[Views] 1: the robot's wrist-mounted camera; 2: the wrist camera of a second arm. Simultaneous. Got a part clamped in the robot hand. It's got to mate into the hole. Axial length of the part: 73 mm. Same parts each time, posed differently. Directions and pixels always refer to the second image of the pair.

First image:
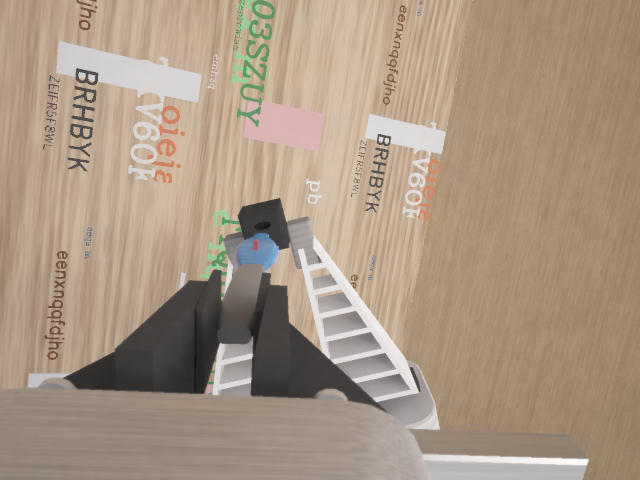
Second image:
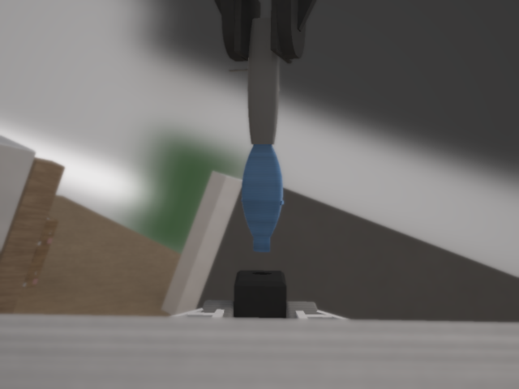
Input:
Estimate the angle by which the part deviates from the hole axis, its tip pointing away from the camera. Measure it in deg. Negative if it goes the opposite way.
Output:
0
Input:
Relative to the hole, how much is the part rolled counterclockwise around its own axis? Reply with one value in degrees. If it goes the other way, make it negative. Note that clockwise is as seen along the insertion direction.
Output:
-15
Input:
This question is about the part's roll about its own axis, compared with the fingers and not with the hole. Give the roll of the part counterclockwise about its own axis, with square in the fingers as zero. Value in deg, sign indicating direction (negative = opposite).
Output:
3
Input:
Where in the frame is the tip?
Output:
(261, 251)

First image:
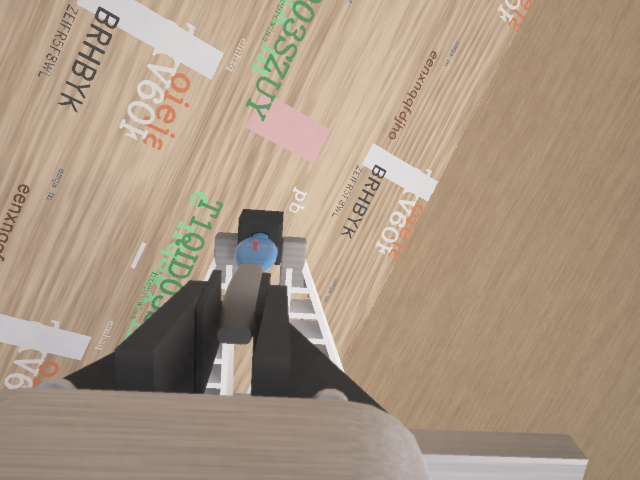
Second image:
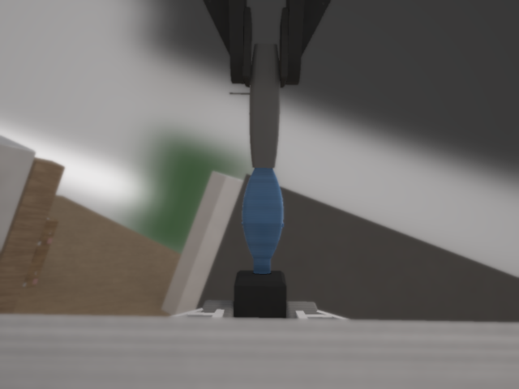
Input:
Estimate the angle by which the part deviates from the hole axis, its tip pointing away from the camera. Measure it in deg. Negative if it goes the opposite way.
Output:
0
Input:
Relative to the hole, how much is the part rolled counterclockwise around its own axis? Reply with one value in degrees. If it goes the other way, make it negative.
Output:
0
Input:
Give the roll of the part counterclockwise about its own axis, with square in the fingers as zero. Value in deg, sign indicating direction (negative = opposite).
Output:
0
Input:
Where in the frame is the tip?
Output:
(261, 273)

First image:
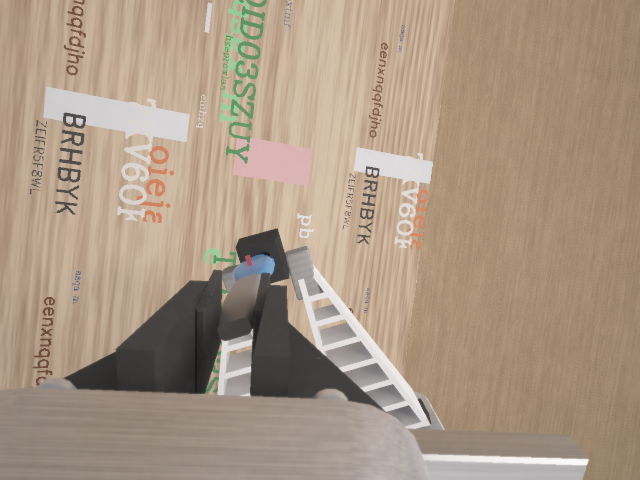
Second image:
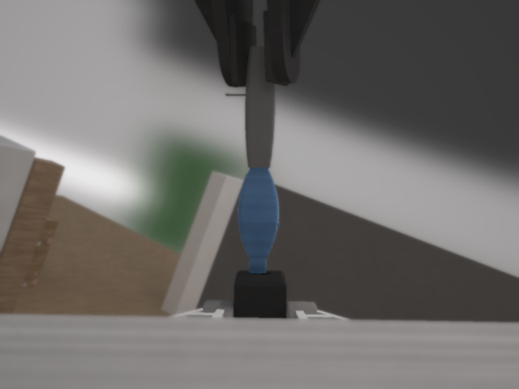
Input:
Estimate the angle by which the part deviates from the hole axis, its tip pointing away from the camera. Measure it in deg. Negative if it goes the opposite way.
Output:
-3
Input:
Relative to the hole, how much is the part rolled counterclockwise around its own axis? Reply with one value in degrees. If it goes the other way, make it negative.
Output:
1
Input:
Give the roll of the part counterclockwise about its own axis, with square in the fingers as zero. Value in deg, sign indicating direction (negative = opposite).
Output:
21
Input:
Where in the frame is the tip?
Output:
(257, 272)

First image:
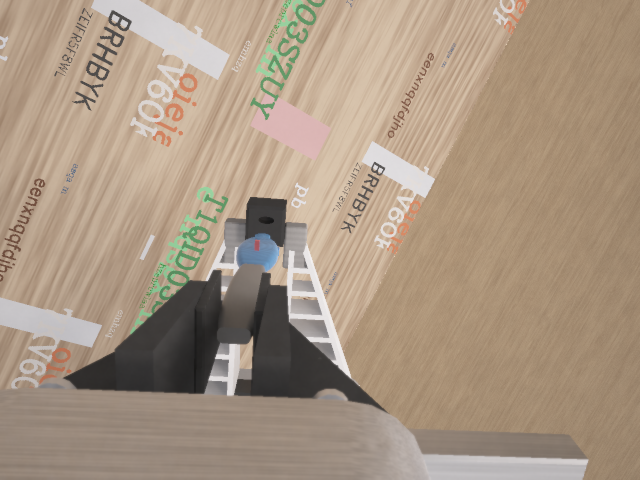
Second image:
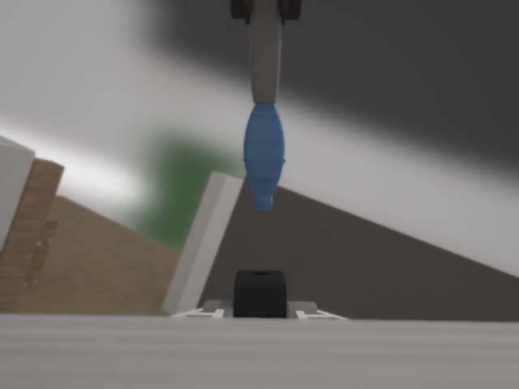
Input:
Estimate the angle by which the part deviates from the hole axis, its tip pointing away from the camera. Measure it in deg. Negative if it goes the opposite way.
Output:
0
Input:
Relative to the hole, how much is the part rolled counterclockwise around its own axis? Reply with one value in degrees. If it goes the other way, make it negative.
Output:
0
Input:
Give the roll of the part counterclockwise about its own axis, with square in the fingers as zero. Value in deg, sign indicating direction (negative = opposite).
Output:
0
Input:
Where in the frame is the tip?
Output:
(263, 210)
